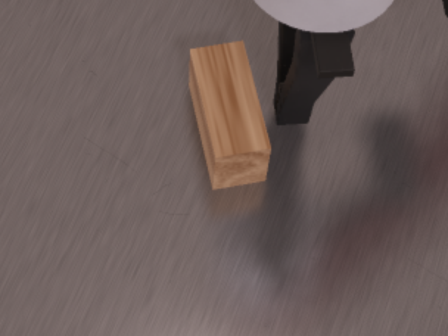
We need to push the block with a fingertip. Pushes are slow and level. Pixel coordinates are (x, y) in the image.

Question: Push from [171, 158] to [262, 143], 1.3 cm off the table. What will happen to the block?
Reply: It slides, and turns counterclockwise by about 55° (seen from above).

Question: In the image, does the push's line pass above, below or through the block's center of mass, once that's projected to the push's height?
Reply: Below it

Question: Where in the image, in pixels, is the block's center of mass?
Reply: [227, 115]

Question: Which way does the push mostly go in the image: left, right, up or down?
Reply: right
